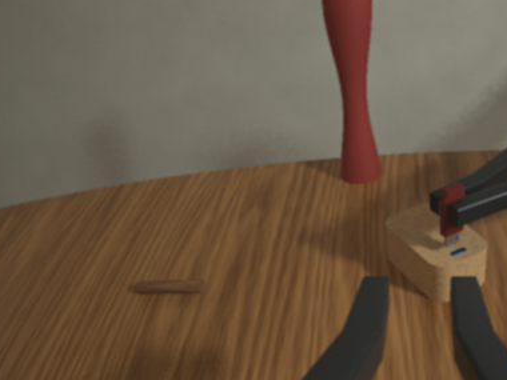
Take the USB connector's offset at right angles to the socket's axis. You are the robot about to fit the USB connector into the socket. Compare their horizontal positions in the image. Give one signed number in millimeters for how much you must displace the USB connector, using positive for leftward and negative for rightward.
-3.0 mm

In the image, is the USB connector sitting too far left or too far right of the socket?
Left
